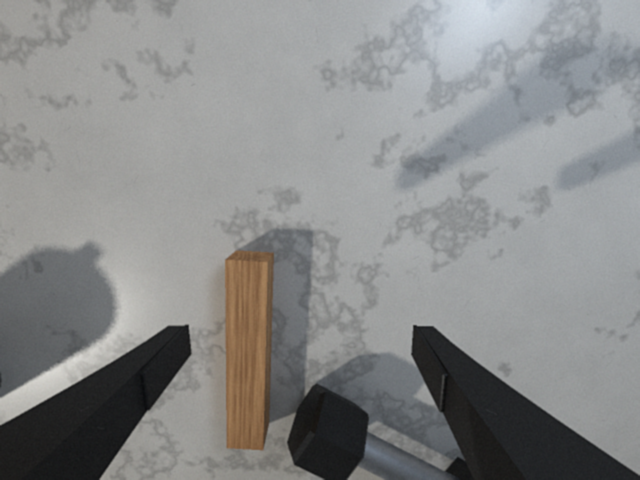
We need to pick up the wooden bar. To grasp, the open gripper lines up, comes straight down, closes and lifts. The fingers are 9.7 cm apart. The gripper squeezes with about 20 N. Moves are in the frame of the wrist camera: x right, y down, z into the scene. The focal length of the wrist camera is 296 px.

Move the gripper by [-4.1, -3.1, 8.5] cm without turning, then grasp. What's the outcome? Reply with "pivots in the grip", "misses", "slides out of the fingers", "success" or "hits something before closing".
success

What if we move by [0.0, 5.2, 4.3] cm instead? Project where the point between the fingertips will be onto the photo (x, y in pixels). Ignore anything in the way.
[305, 404]

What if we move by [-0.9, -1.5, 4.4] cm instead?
[290, 287]

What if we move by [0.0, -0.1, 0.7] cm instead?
[301, 331]

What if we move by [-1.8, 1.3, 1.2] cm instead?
[264, 358]

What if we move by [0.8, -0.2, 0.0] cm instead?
[319, 334]

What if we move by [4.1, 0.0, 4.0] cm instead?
[376, 315]

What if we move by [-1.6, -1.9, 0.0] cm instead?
[263, 295]
